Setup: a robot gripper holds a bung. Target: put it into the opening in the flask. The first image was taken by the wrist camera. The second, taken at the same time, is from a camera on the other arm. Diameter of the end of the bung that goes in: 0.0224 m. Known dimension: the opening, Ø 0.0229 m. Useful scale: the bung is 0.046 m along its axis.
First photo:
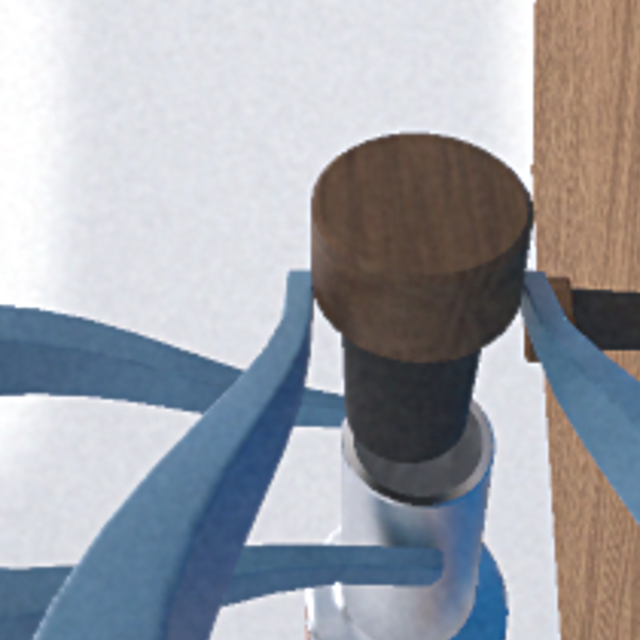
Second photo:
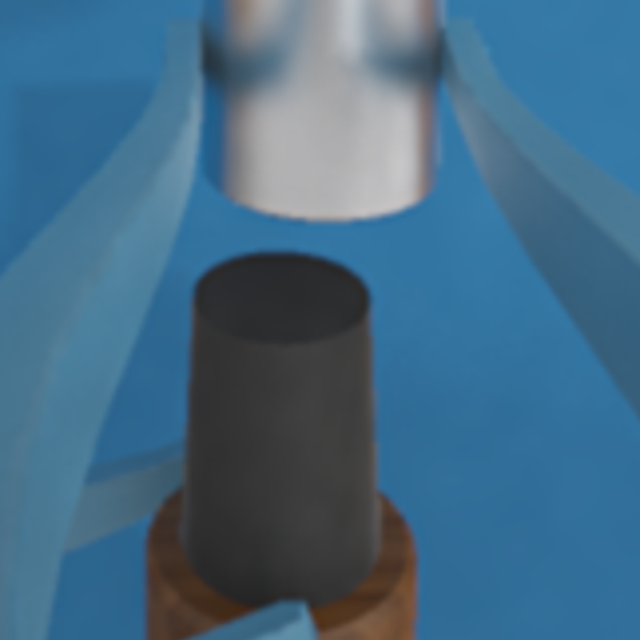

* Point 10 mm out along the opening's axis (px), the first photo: x=420, y=400
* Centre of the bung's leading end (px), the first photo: x=406, y=409
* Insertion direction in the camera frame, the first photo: [-0.01, 0.83, 0.55]
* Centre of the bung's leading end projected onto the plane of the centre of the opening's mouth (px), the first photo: x=403, y=459
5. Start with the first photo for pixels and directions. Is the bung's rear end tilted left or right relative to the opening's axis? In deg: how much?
1 degree right
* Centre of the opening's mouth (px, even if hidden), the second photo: x=320, y=168
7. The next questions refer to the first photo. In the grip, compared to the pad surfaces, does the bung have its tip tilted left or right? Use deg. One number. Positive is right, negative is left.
-1
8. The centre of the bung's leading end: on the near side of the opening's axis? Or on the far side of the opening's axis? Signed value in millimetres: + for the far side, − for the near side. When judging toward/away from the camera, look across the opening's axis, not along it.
-4.8
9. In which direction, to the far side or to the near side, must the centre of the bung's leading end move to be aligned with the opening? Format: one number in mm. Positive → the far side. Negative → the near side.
+4.8
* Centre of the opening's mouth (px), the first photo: x=418, y=437
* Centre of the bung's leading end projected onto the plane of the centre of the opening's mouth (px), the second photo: x=281, y=178
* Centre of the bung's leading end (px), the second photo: x=281, y=294
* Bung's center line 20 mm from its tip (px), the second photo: x=280, y=460
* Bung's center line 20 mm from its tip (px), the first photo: x=412, y=326
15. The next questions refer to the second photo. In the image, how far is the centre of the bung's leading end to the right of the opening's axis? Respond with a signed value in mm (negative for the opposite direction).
-4.3
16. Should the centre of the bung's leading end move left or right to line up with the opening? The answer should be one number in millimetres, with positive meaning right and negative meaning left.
+4.3
